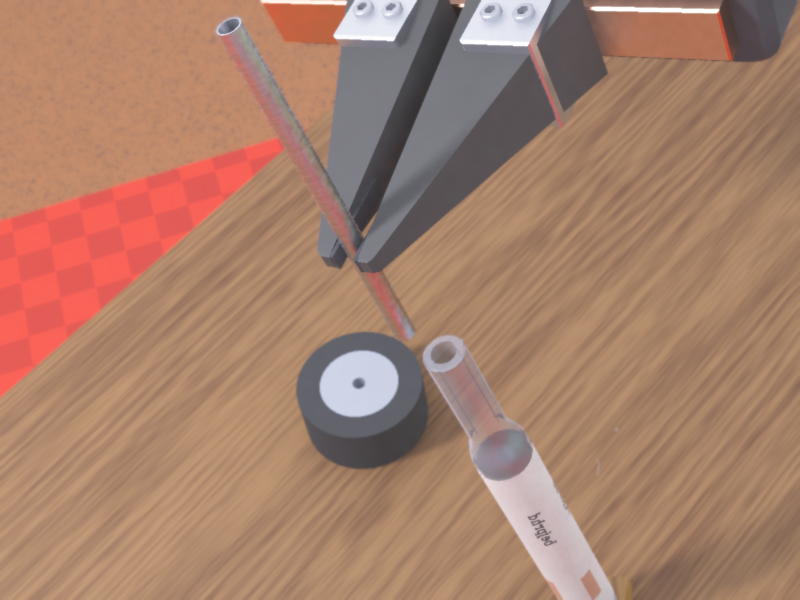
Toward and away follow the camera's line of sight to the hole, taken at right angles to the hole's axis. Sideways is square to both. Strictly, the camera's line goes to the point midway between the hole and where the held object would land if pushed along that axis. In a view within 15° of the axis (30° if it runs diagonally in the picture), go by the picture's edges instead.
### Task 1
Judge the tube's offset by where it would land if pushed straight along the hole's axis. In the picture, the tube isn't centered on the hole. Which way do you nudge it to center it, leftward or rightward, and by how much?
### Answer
Rightward, 5.1 mm
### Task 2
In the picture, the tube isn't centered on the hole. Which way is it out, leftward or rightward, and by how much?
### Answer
Leftward, 5.1 mm
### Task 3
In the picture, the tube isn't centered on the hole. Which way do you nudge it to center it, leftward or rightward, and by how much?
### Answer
Rightward, 5.1 mm
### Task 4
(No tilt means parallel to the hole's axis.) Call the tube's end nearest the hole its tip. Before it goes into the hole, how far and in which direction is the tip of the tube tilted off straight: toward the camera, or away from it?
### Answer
2° toward the camera
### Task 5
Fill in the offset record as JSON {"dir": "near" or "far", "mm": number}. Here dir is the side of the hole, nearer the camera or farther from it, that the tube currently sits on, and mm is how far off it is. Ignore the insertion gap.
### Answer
{"dir": "far", "mm": 7.9}
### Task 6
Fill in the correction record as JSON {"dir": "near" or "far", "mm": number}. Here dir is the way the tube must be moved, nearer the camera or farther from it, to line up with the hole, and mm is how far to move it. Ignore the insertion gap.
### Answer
{"dir": "near", "mm": 7.9}
